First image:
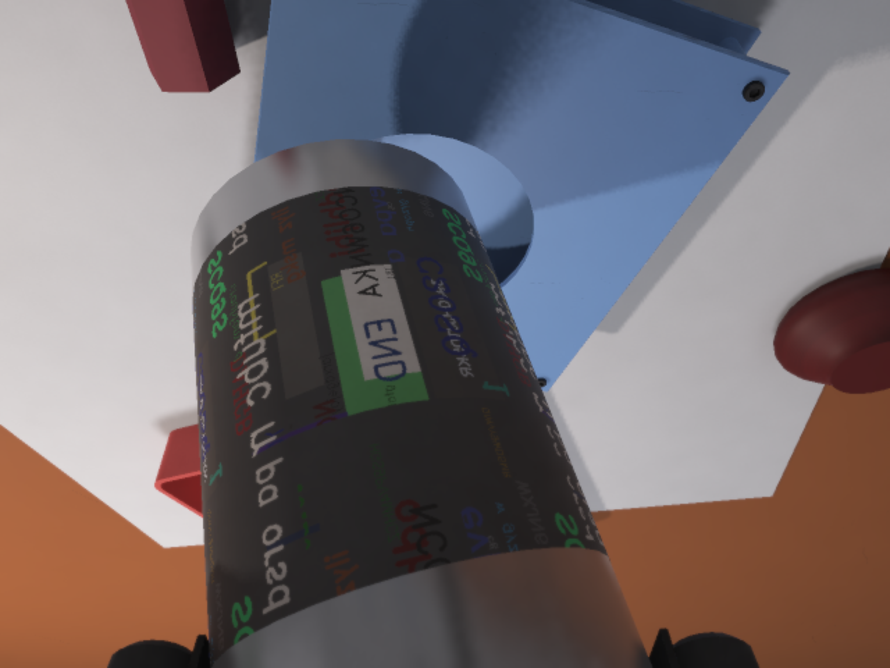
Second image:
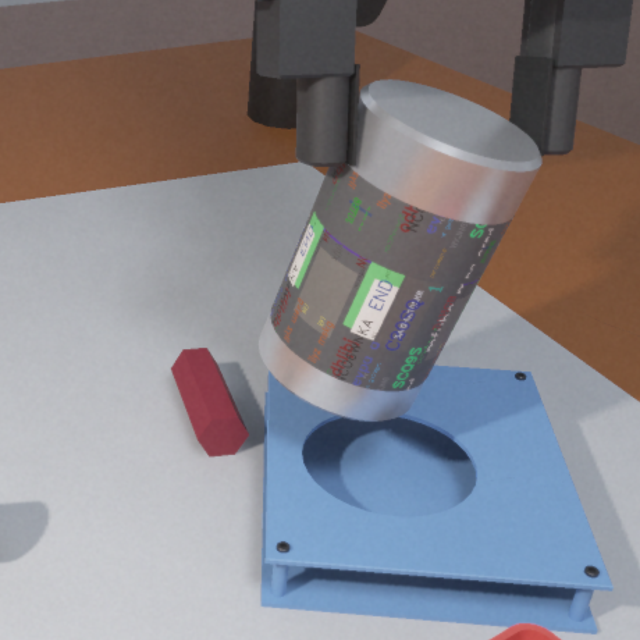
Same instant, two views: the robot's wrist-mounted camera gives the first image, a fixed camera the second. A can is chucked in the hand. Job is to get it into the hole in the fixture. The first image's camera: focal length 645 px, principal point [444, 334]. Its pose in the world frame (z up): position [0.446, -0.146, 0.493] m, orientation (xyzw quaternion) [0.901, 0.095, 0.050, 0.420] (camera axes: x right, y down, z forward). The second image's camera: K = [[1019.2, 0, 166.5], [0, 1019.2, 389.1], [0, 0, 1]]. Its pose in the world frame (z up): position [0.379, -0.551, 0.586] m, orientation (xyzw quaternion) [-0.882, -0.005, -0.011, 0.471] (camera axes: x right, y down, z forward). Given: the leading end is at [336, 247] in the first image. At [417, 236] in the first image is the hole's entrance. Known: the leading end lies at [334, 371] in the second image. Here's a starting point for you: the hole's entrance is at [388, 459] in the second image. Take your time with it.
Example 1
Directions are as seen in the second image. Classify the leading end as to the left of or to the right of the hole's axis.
left

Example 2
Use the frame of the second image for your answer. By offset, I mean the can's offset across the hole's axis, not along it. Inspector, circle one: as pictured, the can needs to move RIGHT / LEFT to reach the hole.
Right

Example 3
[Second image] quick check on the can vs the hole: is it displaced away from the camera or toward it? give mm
away from the camera, 11 mm

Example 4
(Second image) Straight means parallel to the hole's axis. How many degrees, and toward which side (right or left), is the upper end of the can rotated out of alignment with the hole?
15° to the right

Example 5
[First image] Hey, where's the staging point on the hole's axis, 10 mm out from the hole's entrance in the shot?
[416, 262]

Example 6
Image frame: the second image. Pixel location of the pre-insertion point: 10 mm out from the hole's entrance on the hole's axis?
[392, 437]

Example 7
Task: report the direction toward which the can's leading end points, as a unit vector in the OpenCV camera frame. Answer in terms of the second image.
[-0.28, 0.78, 0.56]

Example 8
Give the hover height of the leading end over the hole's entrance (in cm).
2.7 cm

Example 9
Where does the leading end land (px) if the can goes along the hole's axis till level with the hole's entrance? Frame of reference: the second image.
[326, 431]

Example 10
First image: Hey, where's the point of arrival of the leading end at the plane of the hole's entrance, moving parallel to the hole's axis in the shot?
[347, 172]
